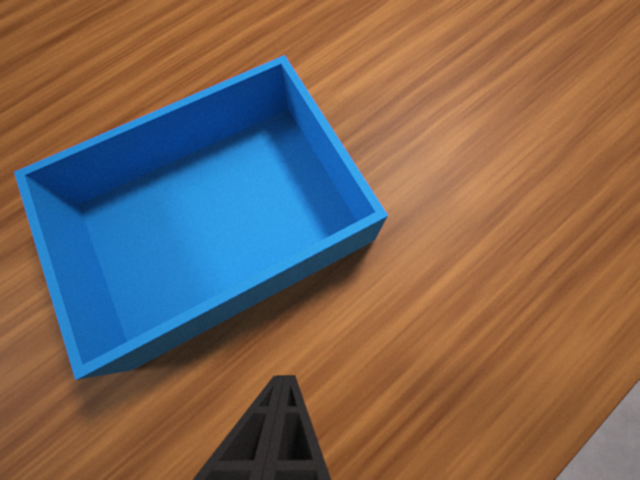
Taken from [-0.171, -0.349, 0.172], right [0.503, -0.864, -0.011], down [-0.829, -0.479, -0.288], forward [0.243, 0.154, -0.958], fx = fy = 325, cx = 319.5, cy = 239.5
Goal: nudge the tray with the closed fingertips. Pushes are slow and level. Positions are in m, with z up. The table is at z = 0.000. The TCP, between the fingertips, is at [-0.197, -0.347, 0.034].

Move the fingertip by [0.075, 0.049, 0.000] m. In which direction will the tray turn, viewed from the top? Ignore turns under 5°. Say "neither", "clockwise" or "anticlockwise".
anticlockwise

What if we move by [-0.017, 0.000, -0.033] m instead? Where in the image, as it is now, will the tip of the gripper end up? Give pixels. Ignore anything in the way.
[274, 415]

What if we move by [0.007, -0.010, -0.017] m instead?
[317, 385]

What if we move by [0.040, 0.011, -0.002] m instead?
[312, 290]

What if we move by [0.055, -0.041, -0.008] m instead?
[434, 323]

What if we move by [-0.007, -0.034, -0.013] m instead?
[349, 450]

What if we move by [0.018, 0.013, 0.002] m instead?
[281, 334]
